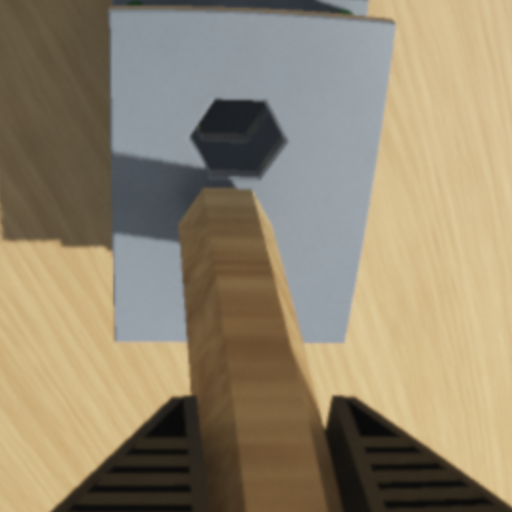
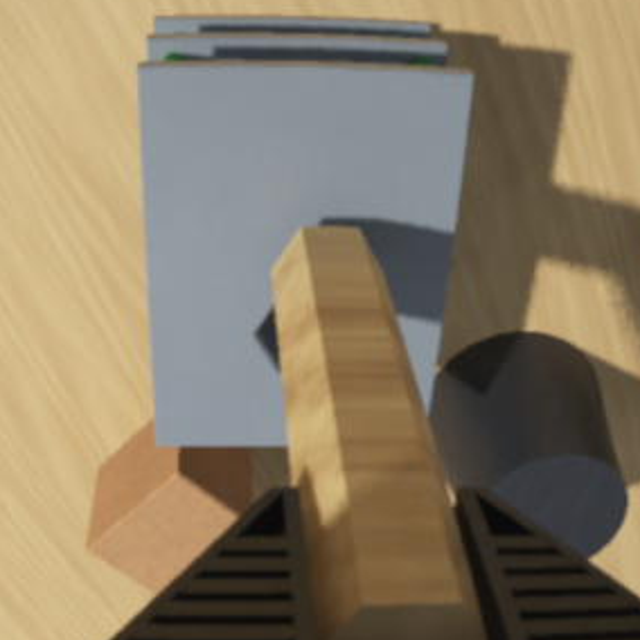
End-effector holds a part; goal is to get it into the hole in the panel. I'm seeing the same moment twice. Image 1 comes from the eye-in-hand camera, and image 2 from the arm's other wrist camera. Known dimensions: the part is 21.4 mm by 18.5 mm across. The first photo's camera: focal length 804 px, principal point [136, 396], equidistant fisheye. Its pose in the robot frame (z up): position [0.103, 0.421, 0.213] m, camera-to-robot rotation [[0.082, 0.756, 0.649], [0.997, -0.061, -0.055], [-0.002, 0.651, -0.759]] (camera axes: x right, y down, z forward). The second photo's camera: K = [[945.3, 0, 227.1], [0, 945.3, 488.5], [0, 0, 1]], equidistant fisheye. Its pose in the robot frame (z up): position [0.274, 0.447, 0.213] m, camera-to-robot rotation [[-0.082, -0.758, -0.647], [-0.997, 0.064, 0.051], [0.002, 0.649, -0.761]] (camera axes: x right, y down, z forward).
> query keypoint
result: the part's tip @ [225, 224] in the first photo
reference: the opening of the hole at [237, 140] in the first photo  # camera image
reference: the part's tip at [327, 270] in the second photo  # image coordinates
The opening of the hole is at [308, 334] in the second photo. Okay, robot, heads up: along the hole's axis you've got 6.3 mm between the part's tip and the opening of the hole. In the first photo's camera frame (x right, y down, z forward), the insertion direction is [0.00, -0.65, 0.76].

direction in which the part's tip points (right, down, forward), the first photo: [0.01, -0.65, 0.76]
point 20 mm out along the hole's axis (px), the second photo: [316, 389]
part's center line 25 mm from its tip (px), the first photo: [235, 284]
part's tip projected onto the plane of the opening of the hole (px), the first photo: [222, 211]
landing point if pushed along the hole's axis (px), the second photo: [324, 256]
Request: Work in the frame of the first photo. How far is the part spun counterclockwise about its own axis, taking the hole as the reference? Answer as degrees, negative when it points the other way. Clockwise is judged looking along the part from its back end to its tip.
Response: 0
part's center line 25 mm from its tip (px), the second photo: [341, 338]
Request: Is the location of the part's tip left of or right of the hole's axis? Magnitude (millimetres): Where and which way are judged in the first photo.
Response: 6.9 mm left
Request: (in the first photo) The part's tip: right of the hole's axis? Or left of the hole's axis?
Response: left
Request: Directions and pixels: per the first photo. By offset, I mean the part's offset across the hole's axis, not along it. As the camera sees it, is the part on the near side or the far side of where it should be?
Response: the far side
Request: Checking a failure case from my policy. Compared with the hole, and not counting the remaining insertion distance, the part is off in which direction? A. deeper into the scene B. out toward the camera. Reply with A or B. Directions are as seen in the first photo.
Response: A
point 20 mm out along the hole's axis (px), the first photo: [247, 177]
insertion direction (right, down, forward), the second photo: [0.00, -0.65, 0.76]
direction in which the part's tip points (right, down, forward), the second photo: [-0.01, -0.65, 0.76]
